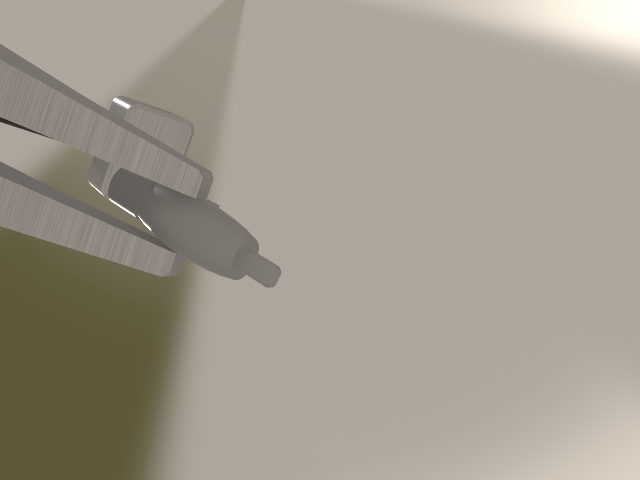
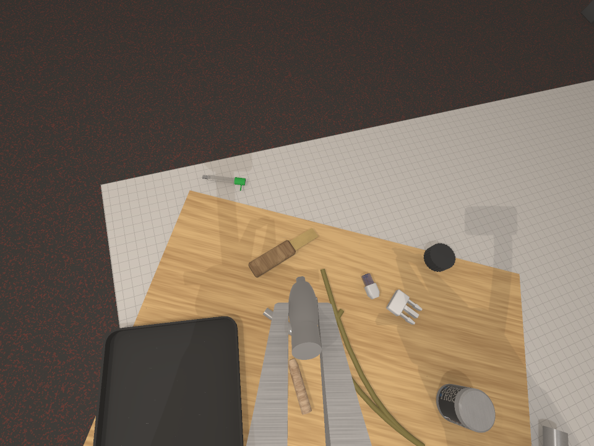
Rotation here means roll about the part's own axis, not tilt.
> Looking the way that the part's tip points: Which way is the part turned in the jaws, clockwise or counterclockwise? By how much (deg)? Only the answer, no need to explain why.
10° counterclockwise
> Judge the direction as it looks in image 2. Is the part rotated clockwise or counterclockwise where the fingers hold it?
counterclockwise
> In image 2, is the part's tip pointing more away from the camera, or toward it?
away
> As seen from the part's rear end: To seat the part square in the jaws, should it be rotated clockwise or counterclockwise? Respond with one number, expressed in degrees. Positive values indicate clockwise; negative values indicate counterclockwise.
10
